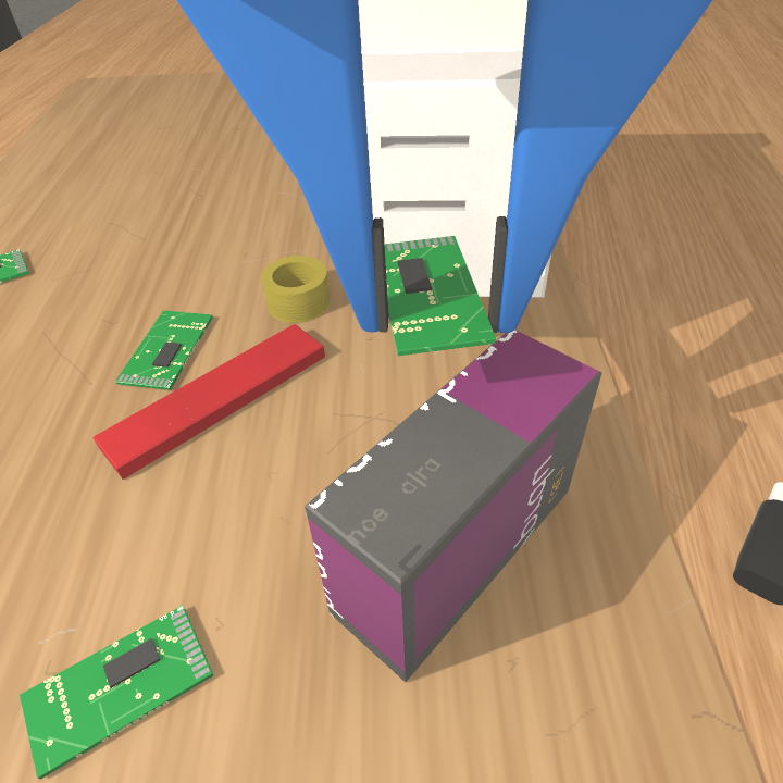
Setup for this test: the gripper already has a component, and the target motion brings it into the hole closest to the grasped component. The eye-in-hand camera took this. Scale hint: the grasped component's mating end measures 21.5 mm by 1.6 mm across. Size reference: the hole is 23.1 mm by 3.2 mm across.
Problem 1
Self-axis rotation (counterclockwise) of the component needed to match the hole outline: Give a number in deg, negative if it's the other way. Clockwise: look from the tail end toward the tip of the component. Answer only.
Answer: -0.5
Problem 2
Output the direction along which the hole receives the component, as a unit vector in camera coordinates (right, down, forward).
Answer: [0.07, -0.72, 0.69]
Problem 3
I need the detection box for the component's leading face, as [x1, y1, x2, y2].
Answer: [373, 235, 454, 250]
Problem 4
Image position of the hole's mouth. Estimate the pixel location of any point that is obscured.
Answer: (424, 206)
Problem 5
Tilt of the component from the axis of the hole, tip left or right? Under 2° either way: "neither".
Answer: Left
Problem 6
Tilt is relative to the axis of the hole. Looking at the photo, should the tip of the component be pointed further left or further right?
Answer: It should be pointed further right.
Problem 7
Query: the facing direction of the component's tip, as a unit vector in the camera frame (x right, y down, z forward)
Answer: [-0.13, -0.70, 0.70]
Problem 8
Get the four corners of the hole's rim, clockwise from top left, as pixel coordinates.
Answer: (383, 201), (465, 200), (465, 211), (383, 211)
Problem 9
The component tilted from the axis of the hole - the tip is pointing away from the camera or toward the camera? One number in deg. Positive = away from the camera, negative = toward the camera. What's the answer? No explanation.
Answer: +1.2
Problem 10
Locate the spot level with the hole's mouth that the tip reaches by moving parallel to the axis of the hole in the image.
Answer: (416, 206)
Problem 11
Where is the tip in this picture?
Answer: (414, 242)
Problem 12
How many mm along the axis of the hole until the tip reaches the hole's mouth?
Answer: 18.4 mm
